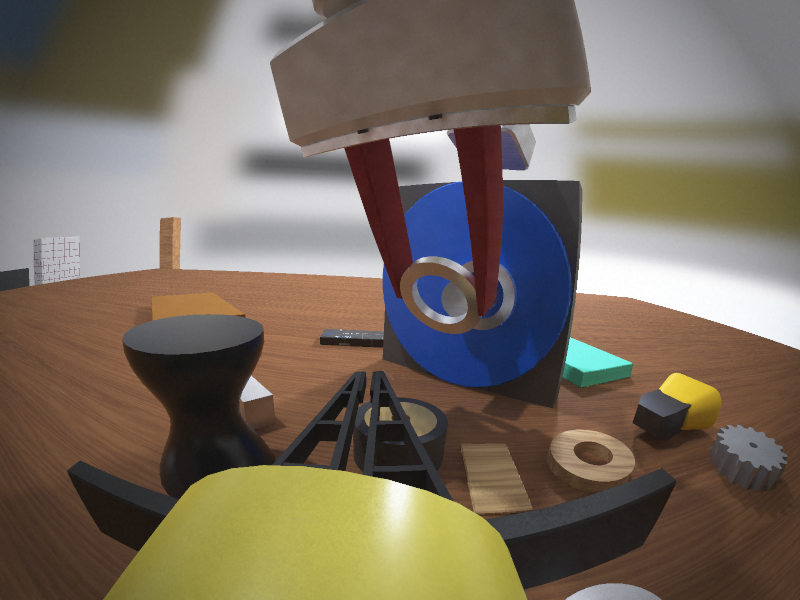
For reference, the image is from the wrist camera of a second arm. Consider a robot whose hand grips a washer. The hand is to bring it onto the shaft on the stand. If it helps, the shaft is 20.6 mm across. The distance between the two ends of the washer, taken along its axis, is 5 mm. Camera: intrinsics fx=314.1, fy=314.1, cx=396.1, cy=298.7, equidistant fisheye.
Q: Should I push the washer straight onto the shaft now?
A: Not yet. Swing the washer's back end 31.5° toward the top of the picture and 6.3° to the near side, pivoting on its leading end. Shift the washer 4 mm toward the bottom of the picture. Then push it straight on.
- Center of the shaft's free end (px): [458, 299]
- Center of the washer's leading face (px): [443, 293]
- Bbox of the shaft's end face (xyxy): [441, 279, 476, 318]
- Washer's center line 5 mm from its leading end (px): [439, 300]
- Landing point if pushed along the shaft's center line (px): [454, 292]
